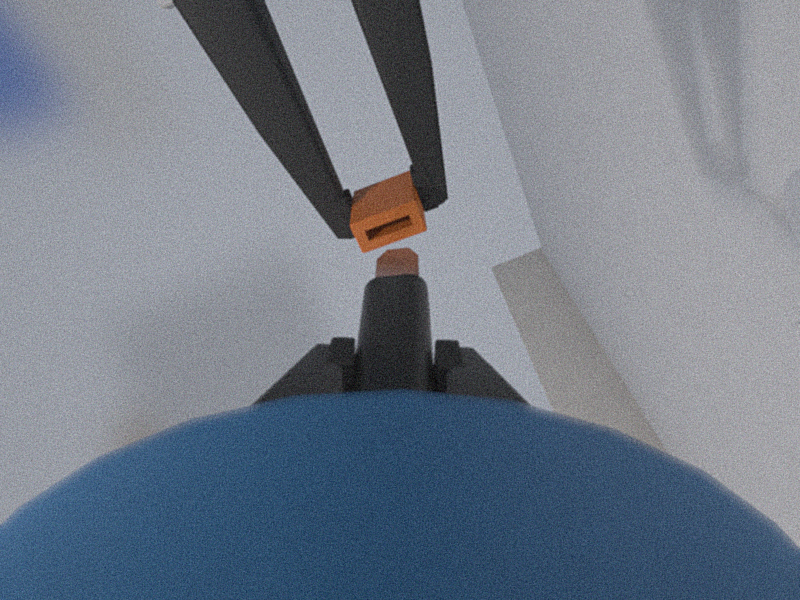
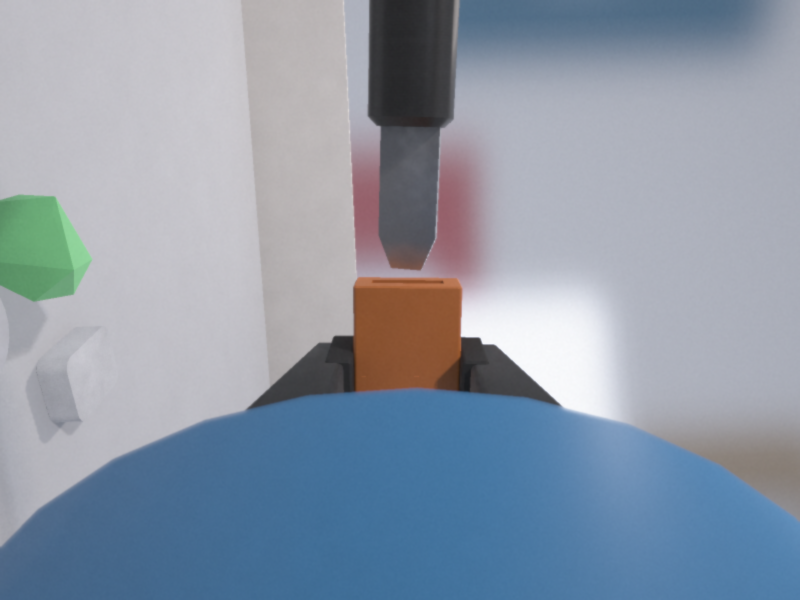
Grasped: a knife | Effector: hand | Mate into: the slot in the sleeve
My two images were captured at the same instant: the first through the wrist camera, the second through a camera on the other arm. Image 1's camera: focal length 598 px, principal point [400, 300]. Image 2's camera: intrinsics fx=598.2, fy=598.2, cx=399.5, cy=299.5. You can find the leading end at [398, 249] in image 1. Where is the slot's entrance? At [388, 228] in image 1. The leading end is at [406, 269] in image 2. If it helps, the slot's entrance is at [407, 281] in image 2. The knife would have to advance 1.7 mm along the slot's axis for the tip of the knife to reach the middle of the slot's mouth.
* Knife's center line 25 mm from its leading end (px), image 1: [397, 281]
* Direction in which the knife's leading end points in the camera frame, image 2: [-0.03, 0.97, 0.26]
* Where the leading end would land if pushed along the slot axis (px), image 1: [397, 247]
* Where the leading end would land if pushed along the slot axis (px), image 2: [406, 275]
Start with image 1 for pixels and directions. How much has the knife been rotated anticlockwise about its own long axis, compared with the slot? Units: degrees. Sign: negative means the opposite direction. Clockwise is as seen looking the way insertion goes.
-14
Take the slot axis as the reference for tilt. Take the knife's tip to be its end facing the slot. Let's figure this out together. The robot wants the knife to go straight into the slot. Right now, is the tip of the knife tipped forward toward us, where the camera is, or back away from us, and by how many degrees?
Back away from us, 2 degrees.
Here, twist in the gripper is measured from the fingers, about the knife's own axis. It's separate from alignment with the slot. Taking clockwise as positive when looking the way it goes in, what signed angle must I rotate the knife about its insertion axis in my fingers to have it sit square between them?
8°
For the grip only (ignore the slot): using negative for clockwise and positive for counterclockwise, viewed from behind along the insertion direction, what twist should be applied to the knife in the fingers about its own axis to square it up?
-8°
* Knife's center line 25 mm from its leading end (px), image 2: [409, 164]
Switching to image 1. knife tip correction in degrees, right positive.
-2
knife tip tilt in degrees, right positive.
2
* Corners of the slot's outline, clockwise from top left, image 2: [372, 279], [442, 280], [443, 283], [371, 282]
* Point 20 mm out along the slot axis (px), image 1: [389, 253]
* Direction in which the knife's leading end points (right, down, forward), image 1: [0.01, -0.48, 0.88]
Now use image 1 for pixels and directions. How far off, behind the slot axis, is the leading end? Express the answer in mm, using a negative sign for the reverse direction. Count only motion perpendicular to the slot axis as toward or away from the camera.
7.5
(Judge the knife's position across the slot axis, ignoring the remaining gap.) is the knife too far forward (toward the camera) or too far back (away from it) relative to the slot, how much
too far back, 7.5 mm
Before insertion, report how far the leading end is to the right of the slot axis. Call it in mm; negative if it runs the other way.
2.9
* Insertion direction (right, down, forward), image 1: [-0.03, -0.51, 0.86]
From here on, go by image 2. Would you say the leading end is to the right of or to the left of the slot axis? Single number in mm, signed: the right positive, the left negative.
-0.4
